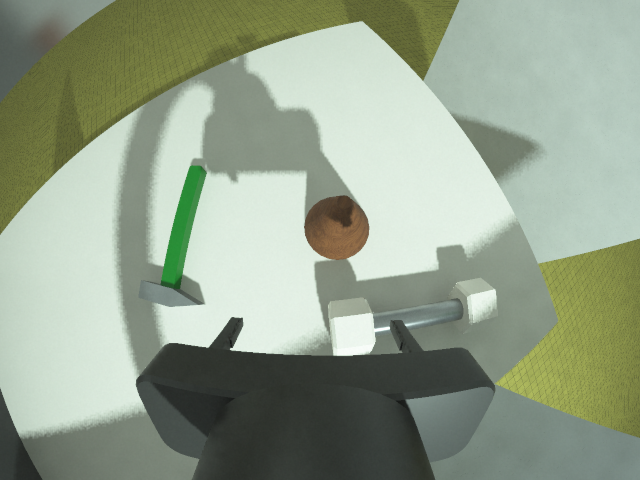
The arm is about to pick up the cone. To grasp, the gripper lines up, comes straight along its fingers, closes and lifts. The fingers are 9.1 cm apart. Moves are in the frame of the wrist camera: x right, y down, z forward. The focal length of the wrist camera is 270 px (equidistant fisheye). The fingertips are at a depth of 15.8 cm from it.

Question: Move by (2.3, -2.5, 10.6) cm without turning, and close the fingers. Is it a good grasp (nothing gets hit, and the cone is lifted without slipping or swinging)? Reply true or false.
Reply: false

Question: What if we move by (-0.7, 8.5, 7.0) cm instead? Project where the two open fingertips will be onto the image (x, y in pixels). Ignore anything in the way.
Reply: (262, 382) and (357, 384)

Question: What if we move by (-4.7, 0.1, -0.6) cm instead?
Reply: (173, 318) and (313, 329)
